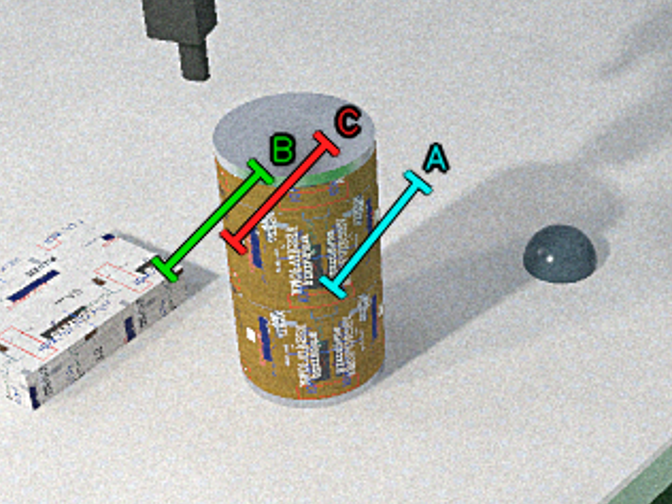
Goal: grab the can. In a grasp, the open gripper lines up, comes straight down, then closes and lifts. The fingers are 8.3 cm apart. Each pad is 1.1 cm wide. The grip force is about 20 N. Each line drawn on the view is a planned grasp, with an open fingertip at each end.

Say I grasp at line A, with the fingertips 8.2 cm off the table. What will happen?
It slips out as the fingers close.
